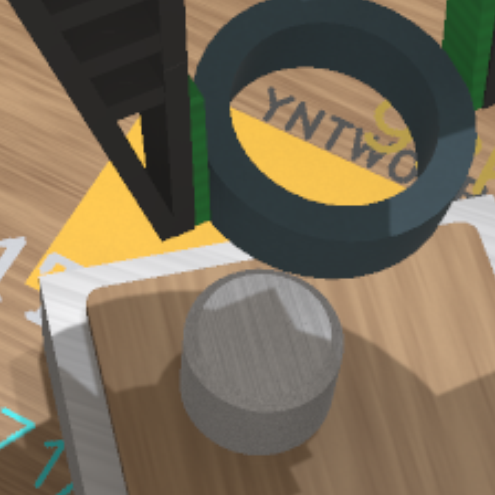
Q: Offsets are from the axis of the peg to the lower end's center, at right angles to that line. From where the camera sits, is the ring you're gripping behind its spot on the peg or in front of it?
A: In front
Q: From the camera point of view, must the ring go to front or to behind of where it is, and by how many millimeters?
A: To behind, 3.4 mm
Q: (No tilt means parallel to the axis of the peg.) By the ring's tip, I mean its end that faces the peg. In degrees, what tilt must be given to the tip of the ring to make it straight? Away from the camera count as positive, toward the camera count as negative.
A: -3°
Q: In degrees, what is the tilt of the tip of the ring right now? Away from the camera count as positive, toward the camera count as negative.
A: +3°
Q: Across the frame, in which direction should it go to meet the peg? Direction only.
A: left
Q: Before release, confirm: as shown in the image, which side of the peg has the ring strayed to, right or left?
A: Right
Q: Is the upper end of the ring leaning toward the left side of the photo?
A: No
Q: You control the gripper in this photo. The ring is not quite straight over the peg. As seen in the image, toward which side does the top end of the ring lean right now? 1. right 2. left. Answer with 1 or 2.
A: 1
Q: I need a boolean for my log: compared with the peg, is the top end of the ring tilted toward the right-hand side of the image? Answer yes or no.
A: yes
